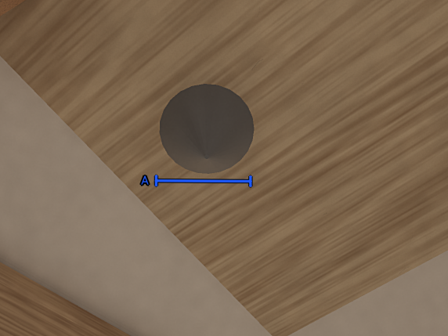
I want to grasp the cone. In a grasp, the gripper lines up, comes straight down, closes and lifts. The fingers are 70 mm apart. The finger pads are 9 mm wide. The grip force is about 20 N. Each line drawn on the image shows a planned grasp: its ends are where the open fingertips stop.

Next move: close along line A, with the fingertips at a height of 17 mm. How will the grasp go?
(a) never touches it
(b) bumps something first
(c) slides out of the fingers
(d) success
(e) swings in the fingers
a
